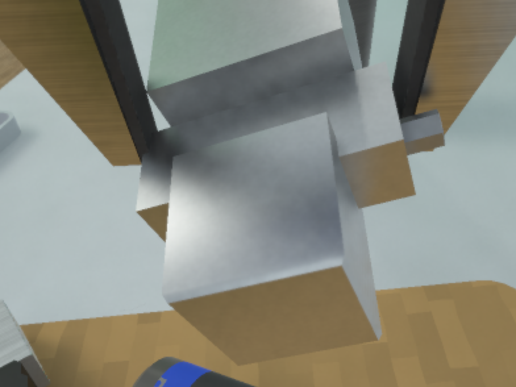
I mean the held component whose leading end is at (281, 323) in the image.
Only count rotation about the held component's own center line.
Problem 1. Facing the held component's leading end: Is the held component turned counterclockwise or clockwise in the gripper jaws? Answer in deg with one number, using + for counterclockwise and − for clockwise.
18
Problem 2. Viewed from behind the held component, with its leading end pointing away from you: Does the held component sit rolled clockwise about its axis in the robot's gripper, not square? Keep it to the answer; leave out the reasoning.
Yes
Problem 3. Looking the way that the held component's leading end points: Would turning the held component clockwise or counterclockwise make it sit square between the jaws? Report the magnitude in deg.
18° counterclockwise
